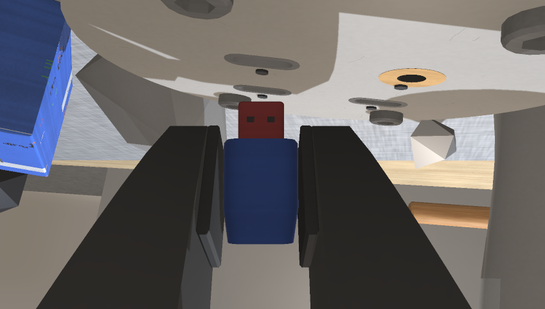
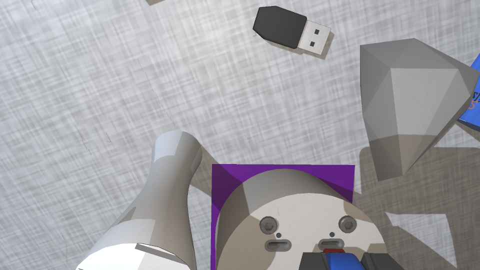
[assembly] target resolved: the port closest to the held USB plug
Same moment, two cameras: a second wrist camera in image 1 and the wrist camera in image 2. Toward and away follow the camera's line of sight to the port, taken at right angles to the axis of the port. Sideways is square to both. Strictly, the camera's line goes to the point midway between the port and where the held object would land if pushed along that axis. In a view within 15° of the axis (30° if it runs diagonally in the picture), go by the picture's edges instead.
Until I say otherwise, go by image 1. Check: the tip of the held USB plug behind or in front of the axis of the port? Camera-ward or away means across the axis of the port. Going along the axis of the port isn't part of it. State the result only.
In front
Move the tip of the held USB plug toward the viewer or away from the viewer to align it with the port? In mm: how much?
1.4 mm away
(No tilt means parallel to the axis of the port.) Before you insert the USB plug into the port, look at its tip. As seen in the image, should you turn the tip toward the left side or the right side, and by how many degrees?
The right side, 6 degrees
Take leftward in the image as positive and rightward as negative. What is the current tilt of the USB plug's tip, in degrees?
6°
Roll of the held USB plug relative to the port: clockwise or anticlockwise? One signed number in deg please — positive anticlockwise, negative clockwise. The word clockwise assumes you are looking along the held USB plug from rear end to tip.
1
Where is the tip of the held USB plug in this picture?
(261, 102)
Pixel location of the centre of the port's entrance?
(262, 90)
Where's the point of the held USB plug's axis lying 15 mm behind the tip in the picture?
(260, 185)
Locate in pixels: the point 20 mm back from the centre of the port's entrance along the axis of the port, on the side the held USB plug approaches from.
(250, 197)
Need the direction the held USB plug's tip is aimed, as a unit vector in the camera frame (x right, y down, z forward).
[0.00, -1.00, 0.10]
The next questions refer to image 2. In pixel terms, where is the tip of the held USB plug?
(333, 251)
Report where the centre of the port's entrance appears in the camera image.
(331, 244)
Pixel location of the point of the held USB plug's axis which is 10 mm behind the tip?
(341, 265)
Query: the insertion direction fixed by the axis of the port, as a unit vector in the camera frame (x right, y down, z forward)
[-0.09, -0.12, 0.99]
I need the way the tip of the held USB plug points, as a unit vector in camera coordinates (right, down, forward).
[0.02, -0.14, 0.99]
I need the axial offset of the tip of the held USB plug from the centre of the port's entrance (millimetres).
2.6
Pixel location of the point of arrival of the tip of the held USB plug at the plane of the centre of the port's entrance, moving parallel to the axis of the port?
(330, 247)
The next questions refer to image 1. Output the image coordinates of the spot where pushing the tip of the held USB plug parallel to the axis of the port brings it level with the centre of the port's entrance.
(262, 88)
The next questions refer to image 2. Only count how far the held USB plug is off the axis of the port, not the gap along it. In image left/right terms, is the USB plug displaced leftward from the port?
Yes
